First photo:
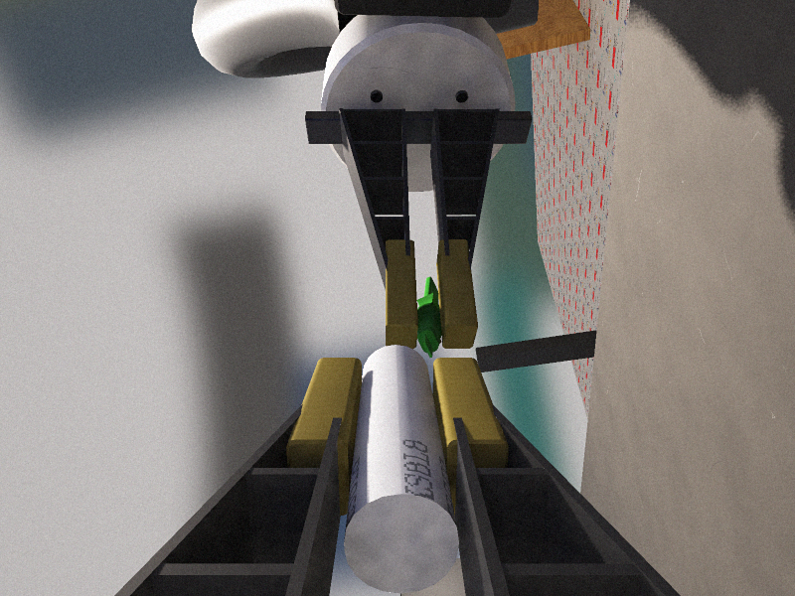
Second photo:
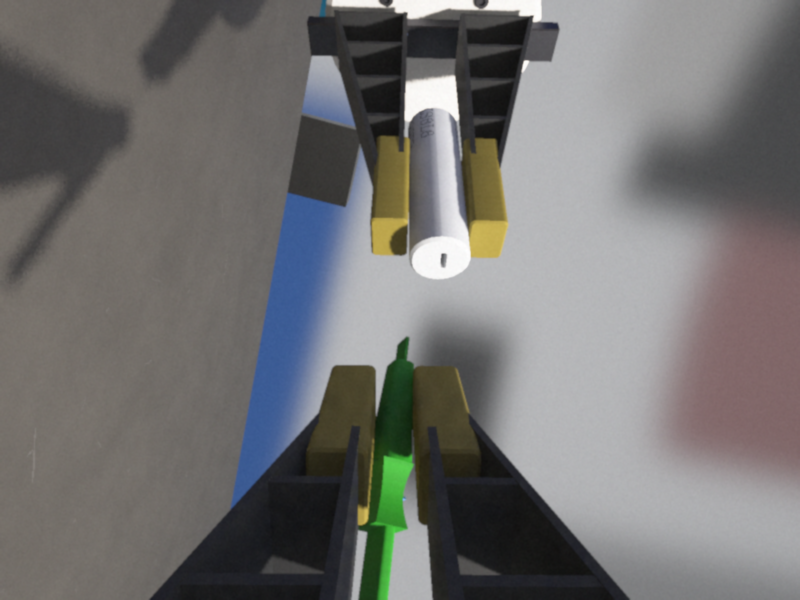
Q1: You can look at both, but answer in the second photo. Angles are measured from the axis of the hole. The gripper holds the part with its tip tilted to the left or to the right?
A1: The tip is tilted to the right.

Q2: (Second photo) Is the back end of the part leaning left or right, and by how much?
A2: Left, 6°

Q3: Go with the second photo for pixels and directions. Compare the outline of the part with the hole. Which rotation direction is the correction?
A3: Counterclockwise

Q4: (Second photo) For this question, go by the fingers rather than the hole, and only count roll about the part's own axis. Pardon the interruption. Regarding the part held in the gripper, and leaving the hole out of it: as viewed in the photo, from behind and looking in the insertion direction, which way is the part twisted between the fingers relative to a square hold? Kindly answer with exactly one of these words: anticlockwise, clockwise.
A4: clockwise

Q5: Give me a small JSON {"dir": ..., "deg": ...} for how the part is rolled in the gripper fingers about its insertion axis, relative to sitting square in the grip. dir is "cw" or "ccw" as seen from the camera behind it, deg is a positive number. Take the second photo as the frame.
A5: {"dir": "cw", "deg": 26}

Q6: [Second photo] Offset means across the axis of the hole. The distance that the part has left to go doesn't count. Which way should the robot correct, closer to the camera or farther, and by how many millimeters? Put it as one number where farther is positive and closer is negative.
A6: -1.8 mm

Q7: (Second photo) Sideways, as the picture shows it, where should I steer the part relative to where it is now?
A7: Further right
